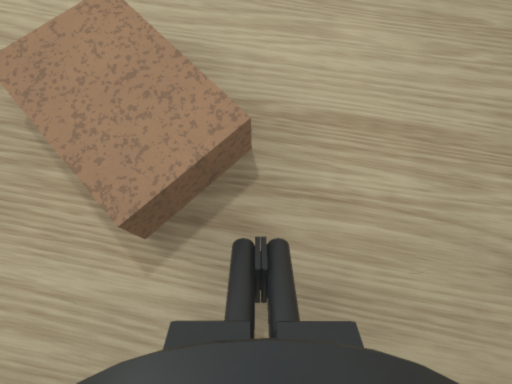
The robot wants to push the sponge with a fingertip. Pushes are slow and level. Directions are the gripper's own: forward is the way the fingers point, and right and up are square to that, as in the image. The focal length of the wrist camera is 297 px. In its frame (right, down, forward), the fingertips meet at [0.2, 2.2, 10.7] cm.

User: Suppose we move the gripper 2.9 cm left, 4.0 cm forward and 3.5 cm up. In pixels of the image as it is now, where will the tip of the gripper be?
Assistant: [191, 122]

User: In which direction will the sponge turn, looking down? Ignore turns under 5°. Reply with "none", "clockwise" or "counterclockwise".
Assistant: counterclockwise

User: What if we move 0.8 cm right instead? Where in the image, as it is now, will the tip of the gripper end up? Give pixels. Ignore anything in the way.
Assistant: [281, 253]
